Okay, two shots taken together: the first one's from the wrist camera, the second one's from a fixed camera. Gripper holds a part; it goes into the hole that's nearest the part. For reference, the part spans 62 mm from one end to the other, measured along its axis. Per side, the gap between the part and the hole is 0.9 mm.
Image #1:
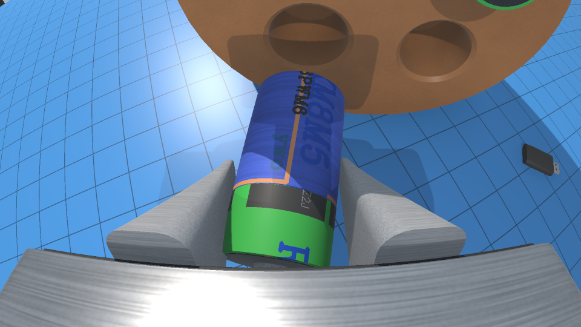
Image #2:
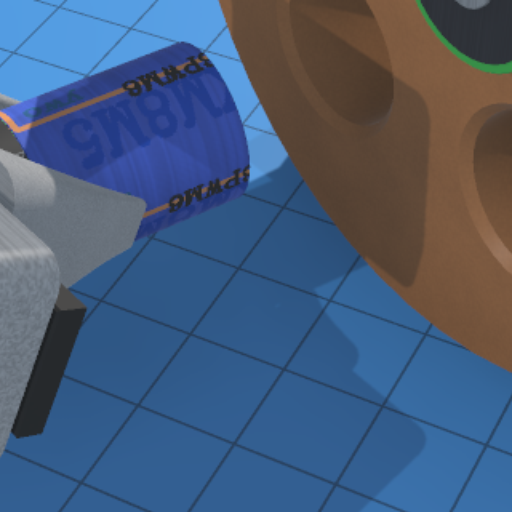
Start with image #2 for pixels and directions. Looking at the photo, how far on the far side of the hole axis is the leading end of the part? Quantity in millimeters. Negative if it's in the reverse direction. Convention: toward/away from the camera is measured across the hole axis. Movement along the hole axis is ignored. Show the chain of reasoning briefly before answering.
Image #2: tip at (208, 120), hole at (332, 50)
Image #1: tip at (301, 100), hole at (308, 40)
Let g be the gap along the axis, d the offset away from image #2's camera, and s the offset downward in image #2
s ≈ 2.3 mm
In image #2 it looks 28.0 mm out along the axis: 0.86 g + 0.51 d = 28.0
In image #1 it looks -1.5 mm across the axis (right is positive): -0.72 d + 0.7 s = -1.5
Solving: g = 30.0 mm, d = 4.3 mm
Answer: 4.3
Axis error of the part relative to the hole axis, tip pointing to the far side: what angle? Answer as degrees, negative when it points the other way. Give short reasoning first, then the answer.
Tip at (208, 120)
20 mm back along its center line: (121, 156)
If it were straight, that would be at (125, 160)
The difference has a component of 2.3 px to the far side
At about 1.89 px/mm, that's 2.3 / 1.89 = 1.2 mm
Its rear end leans asin(1.2 / 20) = 3° that way, so its tip points to the near side
Answer: -3
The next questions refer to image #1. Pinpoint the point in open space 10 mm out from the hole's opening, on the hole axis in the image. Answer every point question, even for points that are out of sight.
(307, 55)
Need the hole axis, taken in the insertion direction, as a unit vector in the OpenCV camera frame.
[0.07, -0.89, 0.46]
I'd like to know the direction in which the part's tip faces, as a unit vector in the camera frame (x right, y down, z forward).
[0.15, -0.88, 0.45]
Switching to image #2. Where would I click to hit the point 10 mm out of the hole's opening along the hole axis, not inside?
(293, 68)
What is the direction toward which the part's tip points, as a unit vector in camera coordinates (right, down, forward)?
[0.87, -0.40, 0.29]
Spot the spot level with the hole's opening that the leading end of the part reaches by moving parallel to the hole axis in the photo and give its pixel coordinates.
(327, 64)
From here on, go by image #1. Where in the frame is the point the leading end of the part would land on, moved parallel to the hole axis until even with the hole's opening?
(304, 48)
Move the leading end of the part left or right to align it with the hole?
Right
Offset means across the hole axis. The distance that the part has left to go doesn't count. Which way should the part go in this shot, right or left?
It should go right.
